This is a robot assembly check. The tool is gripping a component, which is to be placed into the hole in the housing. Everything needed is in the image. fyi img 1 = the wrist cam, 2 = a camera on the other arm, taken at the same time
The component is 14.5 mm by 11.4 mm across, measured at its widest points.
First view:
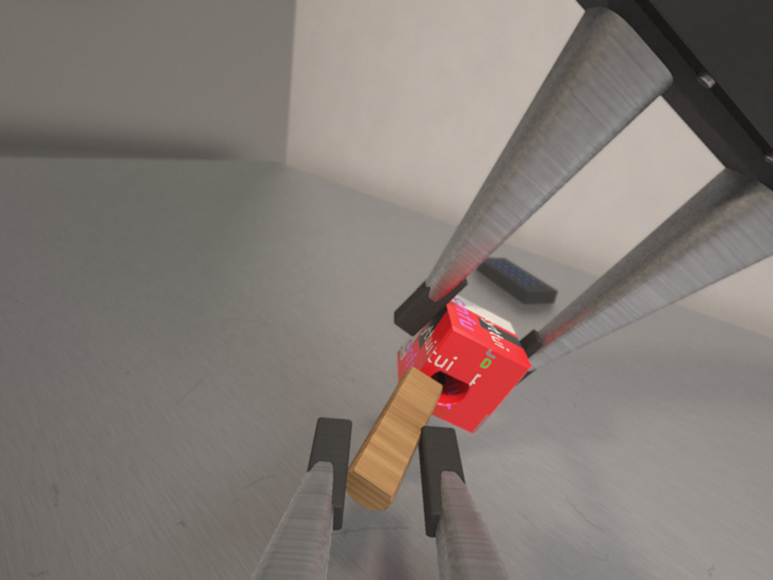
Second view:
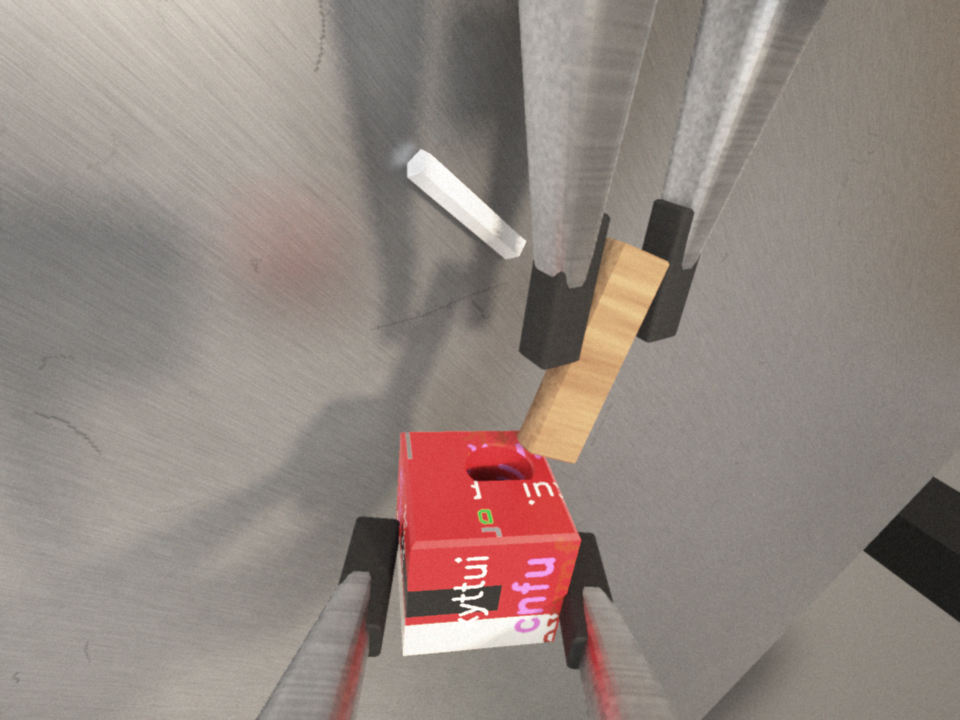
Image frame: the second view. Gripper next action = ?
Tilt the component's rear end 13° left and 17° closer to the camera, pivoting on its tip. Twist it 4° clockwise, as seen from its rear end. Shift the component 10 mm left and 4 mm closer to the camera. Then guide it straight in.
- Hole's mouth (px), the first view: [447, 387]
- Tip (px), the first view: [422, 382]
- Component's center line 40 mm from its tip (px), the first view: [380, 465]
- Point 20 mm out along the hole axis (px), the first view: [455, 426]
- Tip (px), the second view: [545, 450]
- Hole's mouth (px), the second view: [499, 465]
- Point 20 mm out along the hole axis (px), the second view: [510, 391]
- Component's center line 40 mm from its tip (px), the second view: [619, 289]
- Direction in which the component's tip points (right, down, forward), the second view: [-0.37, 0.90, 0.21]
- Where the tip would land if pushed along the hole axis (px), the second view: [542, 462]
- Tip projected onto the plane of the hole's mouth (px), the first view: [421, 376]
